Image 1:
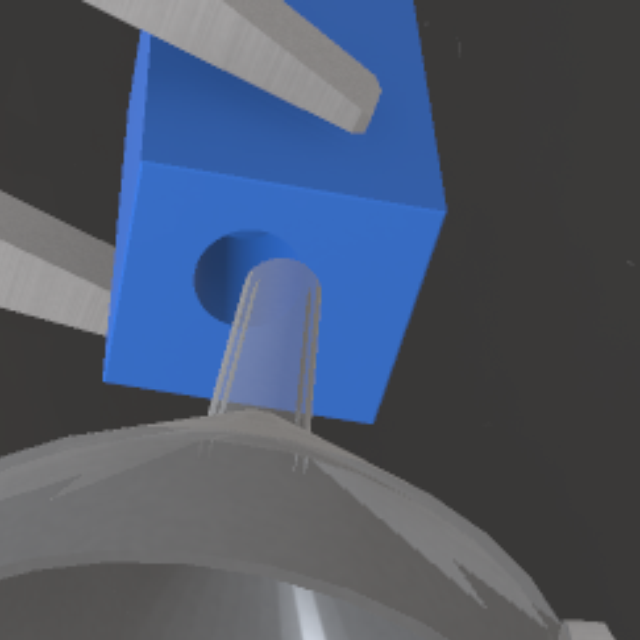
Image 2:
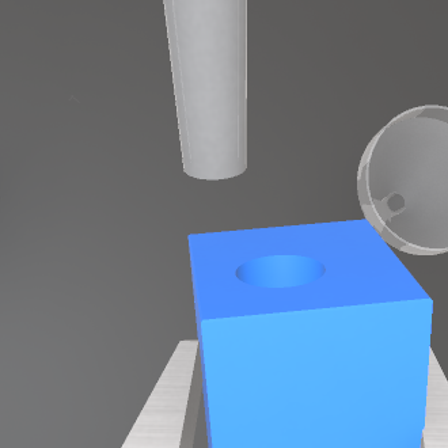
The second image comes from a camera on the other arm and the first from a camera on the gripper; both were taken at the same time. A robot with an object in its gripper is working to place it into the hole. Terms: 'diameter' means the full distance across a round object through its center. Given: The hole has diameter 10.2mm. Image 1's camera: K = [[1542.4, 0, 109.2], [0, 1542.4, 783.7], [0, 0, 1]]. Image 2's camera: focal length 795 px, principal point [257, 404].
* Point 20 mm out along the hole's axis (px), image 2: [273, 82]
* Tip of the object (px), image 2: [215, 168]
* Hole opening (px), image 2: [280, 270]
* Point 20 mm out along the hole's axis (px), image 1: [248, 411]

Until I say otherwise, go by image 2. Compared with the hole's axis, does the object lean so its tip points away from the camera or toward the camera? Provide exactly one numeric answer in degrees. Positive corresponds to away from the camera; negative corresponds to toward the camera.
7

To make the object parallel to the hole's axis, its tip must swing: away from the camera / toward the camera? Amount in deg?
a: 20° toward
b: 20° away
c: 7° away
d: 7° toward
d
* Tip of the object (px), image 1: [282, 293]

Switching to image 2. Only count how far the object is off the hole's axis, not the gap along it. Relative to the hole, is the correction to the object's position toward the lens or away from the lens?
Toward the lens

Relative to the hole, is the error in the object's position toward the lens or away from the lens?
Away from the lens
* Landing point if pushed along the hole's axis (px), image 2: [222, 271]
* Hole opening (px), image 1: [248, 279]
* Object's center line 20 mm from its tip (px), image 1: [256, 436]
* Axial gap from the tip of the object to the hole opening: 12 mm
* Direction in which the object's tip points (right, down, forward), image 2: [0.02, 0.80, 0.60]
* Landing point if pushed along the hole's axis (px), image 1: [279, 220]
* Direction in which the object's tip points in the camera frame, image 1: [0.17, -0.76, 0.63]
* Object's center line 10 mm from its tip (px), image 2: [209, 69]

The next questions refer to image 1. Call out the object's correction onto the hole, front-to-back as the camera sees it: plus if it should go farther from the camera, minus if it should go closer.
+6 mm
